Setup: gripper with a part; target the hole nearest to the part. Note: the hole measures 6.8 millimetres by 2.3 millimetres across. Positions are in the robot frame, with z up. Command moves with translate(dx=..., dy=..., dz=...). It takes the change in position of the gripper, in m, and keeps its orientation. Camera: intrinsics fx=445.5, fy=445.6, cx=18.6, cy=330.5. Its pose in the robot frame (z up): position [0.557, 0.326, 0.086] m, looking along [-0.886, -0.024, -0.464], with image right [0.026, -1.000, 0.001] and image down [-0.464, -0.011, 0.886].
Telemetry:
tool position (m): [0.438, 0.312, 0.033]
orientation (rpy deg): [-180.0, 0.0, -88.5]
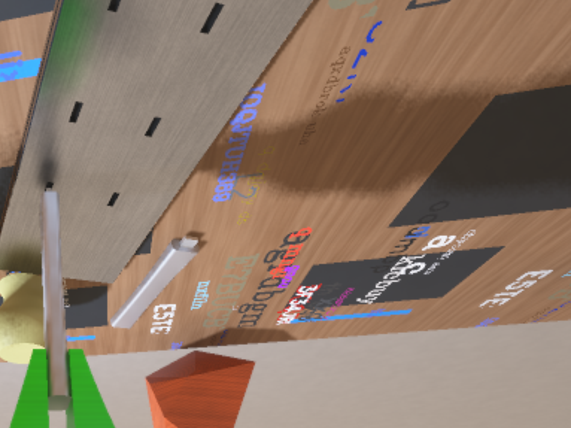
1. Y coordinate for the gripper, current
0.312
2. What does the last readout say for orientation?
[-180.0, 0.0, -88.5]
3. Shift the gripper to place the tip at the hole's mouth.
translate(dx=0.000, dy=0.000, dz=-0.002)
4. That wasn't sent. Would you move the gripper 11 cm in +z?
translate(dx=0.000, dy=0.000, dz=0.110)
